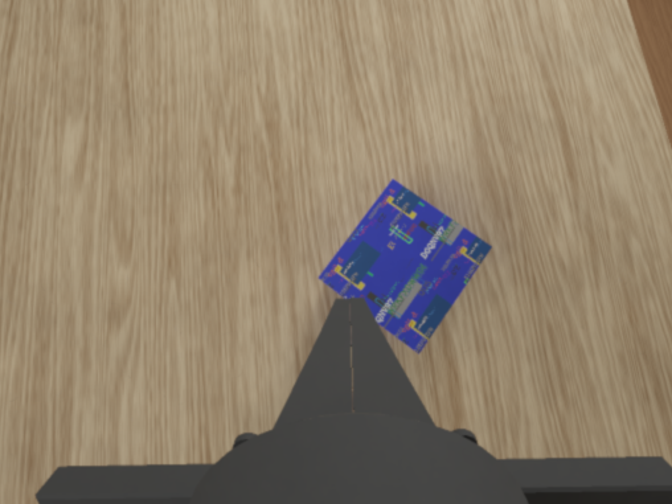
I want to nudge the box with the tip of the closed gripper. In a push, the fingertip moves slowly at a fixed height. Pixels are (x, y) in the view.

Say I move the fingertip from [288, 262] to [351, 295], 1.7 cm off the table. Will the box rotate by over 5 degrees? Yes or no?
Yes
